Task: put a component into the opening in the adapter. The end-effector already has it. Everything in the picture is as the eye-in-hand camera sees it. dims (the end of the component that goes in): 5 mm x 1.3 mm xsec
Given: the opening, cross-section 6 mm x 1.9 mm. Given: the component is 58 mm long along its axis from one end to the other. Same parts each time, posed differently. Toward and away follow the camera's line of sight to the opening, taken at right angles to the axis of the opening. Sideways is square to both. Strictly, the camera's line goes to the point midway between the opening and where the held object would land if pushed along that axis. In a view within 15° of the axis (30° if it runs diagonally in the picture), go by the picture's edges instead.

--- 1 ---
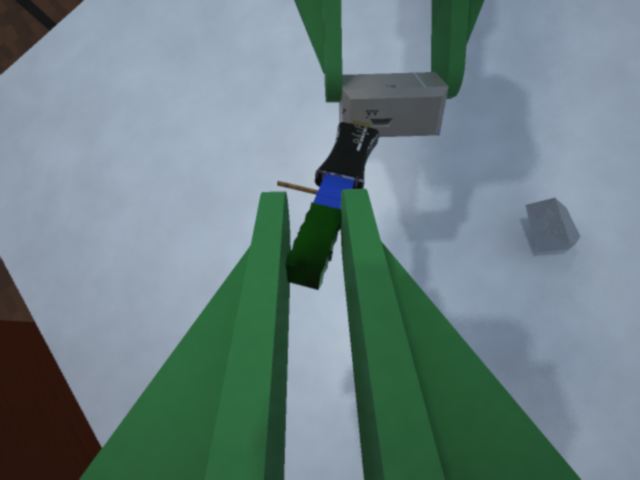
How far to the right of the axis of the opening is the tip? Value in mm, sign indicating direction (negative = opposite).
-5.3

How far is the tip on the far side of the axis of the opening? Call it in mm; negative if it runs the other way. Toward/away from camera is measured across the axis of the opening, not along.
-2.3

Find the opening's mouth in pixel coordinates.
[381, 122]

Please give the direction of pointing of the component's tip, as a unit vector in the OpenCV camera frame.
[0.25, -0.67, 0.70]

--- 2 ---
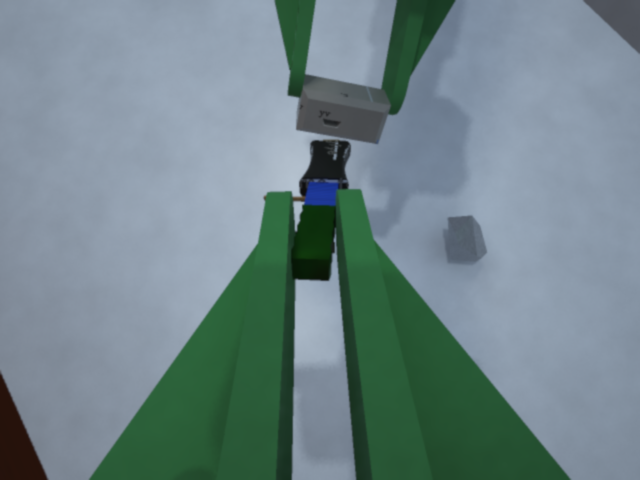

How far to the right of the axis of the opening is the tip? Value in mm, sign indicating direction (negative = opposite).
-0.7

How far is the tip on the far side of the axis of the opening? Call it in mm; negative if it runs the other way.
-2.4

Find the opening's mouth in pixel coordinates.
[331, 123]

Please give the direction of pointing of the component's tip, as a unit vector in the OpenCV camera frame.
[0.09, -0.58, 0.81]
